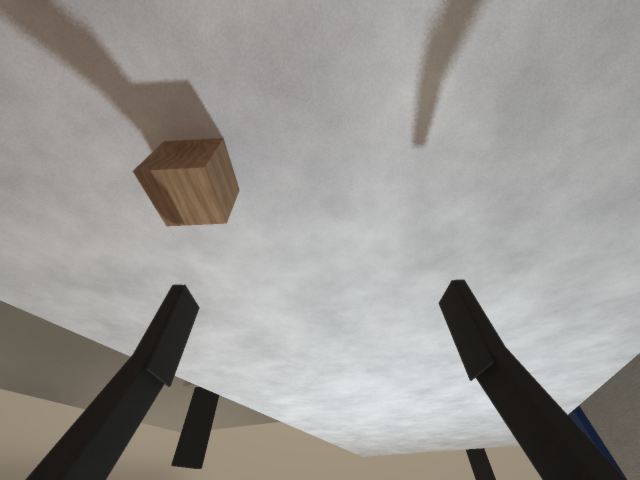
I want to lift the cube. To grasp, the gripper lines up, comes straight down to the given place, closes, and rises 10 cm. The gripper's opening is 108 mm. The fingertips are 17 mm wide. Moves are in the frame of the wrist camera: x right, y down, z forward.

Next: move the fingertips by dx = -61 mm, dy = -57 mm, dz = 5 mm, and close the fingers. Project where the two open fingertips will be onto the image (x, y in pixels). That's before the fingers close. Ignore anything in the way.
(61, 167) and (303, 163)

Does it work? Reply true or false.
true
